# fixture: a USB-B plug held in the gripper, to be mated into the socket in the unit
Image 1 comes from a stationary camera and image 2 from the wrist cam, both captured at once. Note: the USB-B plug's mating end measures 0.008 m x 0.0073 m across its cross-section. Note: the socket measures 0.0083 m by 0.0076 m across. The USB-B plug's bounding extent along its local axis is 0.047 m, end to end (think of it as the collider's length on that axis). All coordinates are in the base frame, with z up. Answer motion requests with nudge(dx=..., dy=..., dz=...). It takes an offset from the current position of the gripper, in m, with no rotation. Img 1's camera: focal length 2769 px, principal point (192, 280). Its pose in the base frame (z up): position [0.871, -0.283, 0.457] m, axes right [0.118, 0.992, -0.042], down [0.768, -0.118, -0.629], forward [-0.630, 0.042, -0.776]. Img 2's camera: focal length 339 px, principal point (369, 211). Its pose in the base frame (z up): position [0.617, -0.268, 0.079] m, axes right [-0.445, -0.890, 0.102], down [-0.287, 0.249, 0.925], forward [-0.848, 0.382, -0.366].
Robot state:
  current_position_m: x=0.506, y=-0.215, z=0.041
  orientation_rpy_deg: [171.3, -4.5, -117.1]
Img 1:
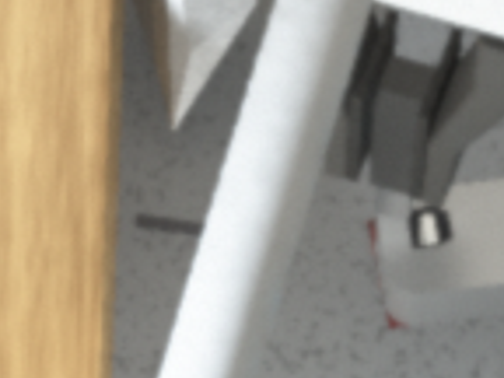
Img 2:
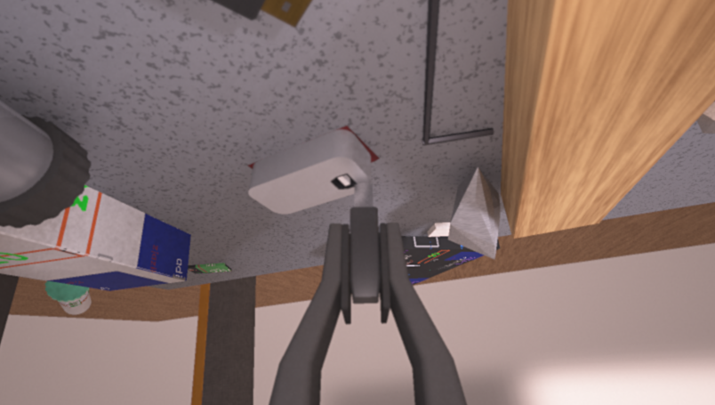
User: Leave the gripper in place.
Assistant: nudge(dx=0.000, dy=0.000, dz=0.000)
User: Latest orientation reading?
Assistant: [171.3, -4.5, -117.1]
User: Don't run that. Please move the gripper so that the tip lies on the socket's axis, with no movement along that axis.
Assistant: nudge(dx=0.006, dy=0.006, dz=-0.001)
